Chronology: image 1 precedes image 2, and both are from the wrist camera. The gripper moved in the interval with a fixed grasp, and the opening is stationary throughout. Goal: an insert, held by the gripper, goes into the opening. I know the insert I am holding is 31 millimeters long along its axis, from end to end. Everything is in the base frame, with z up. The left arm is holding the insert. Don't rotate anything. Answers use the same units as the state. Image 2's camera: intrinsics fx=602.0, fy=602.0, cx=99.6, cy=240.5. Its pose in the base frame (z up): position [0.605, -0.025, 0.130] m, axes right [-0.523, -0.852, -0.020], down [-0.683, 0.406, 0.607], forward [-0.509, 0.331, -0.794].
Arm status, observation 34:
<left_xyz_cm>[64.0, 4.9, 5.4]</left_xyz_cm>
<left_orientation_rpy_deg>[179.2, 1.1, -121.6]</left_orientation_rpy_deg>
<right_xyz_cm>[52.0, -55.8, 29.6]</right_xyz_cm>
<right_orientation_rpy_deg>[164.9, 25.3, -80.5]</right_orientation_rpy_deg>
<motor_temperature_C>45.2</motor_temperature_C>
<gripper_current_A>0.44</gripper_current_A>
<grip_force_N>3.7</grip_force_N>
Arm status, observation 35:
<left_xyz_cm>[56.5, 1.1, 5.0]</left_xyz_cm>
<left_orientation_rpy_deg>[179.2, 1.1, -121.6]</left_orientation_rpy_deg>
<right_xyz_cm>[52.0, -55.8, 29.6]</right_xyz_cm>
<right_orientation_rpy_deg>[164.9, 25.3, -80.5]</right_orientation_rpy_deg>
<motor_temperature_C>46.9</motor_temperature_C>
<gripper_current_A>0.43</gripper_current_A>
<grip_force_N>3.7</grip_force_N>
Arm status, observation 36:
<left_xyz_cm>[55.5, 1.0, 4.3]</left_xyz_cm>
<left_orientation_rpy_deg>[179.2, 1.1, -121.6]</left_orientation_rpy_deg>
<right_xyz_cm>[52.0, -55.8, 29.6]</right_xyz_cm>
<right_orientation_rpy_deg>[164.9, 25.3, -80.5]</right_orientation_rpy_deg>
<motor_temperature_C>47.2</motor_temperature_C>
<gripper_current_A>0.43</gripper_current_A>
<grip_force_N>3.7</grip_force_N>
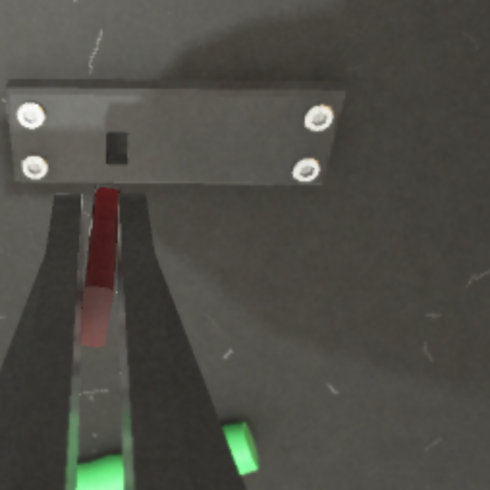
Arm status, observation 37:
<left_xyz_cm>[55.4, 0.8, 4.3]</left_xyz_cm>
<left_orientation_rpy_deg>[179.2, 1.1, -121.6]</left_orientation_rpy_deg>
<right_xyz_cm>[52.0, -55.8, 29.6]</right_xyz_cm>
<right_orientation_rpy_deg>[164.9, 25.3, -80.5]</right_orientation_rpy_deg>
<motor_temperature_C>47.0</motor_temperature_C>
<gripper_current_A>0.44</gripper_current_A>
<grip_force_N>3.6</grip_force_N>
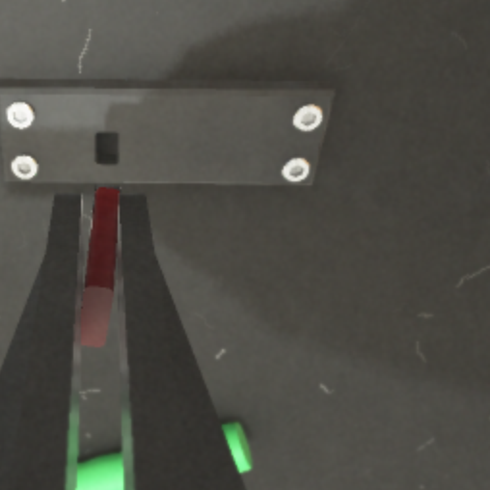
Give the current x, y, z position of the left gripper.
[55.4, 0.8, 4.3]
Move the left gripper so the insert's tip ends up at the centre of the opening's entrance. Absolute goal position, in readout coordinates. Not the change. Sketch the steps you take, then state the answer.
Now at [55.4, 0.8, 4.3]
Move by [-0.4, 0.2, -2.8]
x: 55.4 - 0.4 = 55.0
y: 0.8 + 0.2 = 1.0
z: 4.3 - 2.8 = 1.5
=> [55.0, 1.0, 1.5]
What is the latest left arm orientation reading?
[179.2, 1.1, -121.6]
